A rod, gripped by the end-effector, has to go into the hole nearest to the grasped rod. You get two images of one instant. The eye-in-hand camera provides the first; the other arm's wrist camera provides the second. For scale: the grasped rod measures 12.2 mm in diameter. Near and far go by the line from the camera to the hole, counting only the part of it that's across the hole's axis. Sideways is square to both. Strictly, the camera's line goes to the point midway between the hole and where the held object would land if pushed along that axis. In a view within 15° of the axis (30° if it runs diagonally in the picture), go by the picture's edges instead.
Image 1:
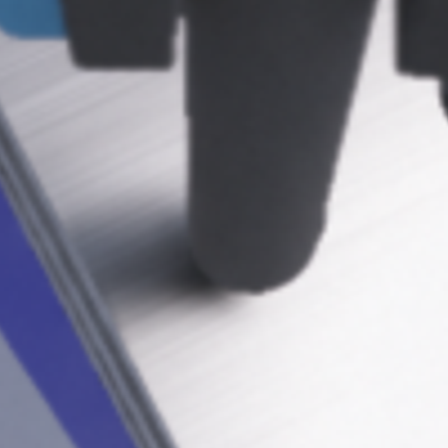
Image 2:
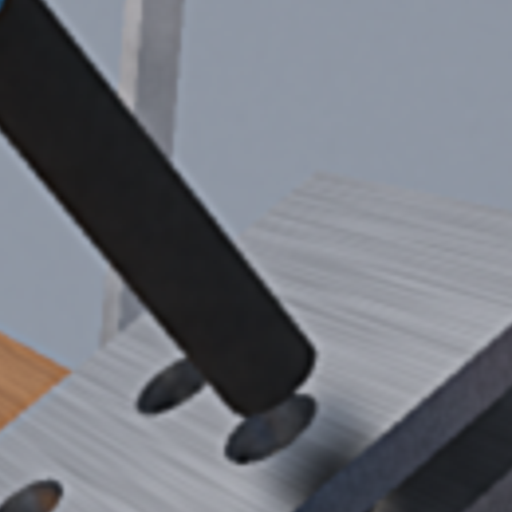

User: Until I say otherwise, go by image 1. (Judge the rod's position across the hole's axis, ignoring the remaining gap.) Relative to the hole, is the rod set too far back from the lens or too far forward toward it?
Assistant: Too far forward toward the lens, 4.4 mm.
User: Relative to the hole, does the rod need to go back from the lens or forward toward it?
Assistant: Back from the lens, 4.4 mm.
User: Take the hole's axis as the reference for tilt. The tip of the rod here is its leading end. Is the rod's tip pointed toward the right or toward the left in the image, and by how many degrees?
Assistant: Toward the right, 7.0°
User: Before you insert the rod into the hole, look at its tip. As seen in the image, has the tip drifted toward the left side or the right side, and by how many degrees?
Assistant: The right side, 7.0 degrees
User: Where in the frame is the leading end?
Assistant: [254, 230]
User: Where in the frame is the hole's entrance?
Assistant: [265, 207]
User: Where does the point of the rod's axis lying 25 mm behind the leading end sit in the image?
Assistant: [264, 137]
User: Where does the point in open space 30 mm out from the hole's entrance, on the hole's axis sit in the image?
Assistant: [320, 116]
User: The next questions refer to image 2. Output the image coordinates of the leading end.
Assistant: [271, 377]
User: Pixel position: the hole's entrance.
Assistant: [270, 428]
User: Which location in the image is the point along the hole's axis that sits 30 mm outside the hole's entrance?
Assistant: [136, 228]
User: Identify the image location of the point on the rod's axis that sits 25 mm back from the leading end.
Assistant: [147, 223]
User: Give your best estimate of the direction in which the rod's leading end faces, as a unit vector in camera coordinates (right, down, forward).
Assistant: [0.59, 0.69, 0.42]
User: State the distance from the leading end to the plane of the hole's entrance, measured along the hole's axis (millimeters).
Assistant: 6.9
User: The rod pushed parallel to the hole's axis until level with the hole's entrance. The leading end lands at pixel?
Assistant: [300, 422]
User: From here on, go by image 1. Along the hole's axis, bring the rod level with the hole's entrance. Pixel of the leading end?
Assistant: [244, 246]
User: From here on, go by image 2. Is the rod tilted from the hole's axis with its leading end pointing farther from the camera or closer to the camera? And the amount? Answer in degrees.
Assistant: 5.3° farther
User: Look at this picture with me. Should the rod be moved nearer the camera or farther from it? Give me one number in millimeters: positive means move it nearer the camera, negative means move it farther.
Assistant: -2.9 mm
